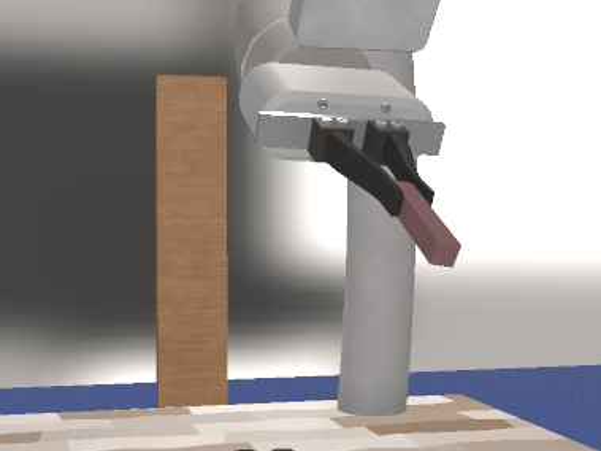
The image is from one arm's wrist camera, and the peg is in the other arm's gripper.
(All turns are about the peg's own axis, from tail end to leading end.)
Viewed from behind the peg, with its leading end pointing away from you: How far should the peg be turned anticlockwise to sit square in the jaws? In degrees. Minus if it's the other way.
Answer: -6
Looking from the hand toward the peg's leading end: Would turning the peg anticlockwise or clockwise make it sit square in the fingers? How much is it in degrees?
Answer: 6° clockwise
